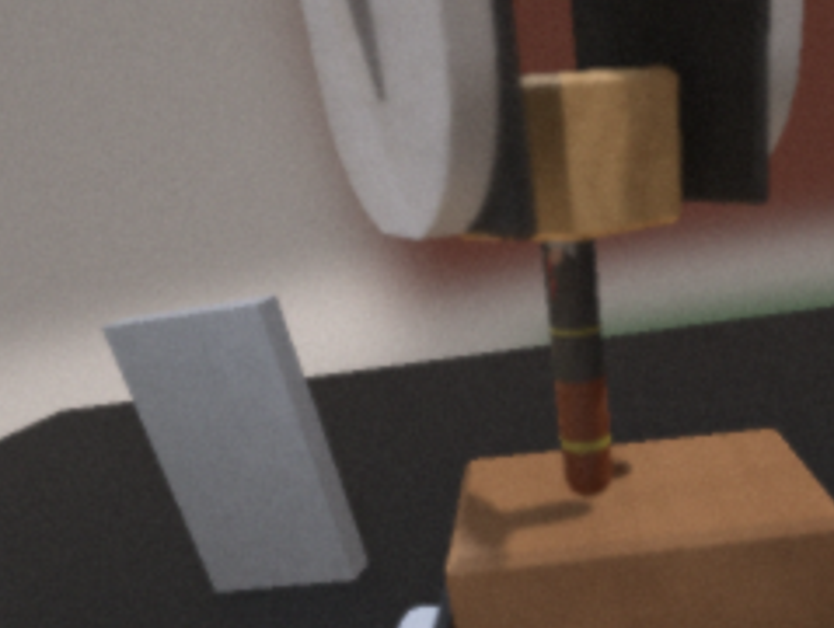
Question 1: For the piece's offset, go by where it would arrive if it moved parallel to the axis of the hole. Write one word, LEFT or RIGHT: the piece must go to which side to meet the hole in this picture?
RIGHT
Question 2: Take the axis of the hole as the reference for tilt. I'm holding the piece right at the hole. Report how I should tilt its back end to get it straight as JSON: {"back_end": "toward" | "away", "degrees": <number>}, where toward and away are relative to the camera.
{"back_end": "away", "degrees": 2.7}
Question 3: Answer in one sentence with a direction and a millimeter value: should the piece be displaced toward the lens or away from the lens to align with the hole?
It should be displaced 8 mm away from the lens.
